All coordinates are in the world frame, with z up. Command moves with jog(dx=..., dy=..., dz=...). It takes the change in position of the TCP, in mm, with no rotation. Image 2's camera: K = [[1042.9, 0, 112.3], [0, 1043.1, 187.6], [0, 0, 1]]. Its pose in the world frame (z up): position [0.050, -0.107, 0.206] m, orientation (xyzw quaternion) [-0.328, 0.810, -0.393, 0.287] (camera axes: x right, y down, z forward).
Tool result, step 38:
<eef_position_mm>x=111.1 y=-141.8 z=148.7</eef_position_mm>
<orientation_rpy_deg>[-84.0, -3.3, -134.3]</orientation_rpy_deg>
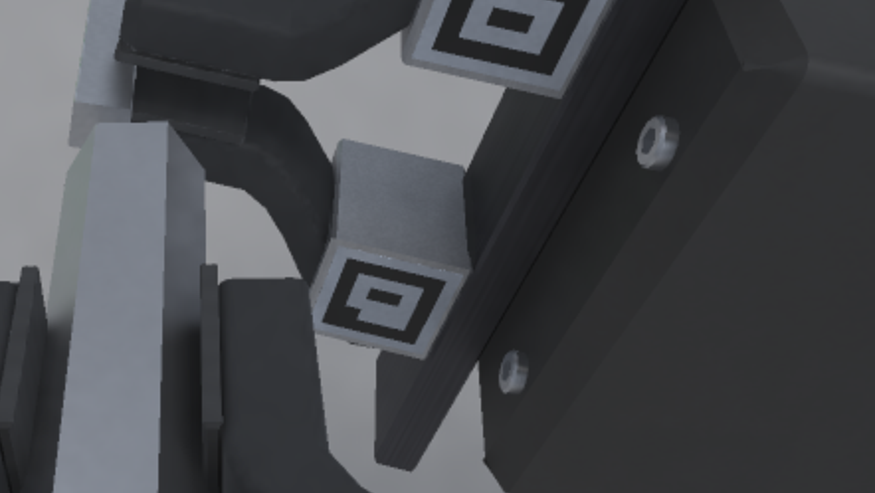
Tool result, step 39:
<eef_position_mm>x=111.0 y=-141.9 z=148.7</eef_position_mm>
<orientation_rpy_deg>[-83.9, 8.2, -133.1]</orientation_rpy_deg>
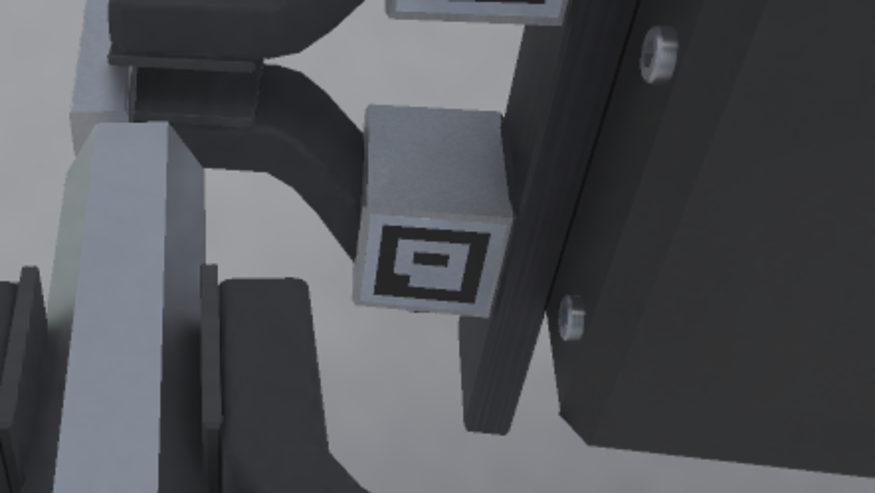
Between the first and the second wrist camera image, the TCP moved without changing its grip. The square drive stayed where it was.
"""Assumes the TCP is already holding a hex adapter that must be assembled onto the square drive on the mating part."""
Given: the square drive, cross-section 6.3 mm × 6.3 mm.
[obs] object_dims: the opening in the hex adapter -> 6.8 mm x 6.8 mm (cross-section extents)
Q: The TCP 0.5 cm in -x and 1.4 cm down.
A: jog(dx=-5.0, dy=0.0, dz=-14.0)
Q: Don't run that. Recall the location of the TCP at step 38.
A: x=111.1 y=-141.8 z=148.7
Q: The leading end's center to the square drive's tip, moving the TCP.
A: jog(dx=8.0, dy=-1.9, dz=0.7)
